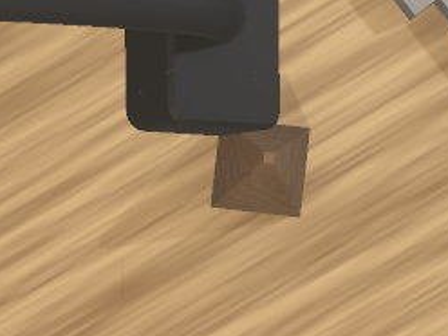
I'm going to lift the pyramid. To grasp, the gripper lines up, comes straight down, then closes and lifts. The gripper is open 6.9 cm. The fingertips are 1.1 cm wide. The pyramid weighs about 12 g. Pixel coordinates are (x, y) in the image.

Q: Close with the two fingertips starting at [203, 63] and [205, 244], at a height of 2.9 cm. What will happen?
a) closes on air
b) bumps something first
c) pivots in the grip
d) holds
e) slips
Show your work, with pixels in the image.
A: Way in: clear.
Between the pads: nothing. They close 1.1 cm to the side of it.
Answer: a
